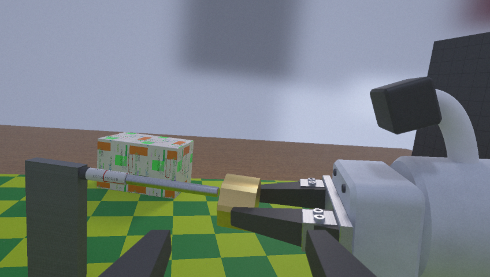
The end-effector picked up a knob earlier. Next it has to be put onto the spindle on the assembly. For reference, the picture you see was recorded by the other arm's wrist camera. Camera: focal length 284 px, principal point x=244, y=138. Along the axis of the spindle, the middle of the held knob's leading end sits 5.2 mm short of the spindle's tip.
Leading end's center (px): x=223, y=199
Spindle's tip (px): x=218, y=192
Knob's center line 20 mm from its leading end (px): x=253, y=204
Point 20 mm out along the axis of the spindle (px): x=247, y=196
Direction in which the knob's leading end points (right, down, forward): [-0.98, -0.12, 0.15]
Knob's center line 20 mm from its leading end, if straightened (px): x=253, y=204
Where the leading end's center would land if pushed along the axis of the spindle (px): x=215, y=198
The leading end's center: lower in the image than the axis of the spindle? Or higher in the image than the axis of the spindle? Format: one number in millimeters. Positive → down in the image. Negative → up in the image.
4.4
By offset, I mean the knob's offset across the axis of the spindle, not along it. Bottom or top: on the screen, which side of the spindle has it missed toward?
bottom
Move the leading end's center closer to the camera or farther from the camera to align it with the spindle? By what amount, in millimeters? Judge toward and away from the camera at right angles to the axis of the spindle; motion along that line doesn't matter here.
Unclear from this view: probably between 3.0 mm closer and 13.0 mm farther. I'd look again from closer, or from another side.
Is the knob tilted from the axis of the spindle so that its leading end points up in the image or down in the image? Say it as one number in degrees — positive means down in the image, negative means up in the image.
-1
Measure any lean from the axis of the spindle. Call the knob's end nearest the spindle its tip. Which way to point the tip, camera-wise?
Toward the camera.
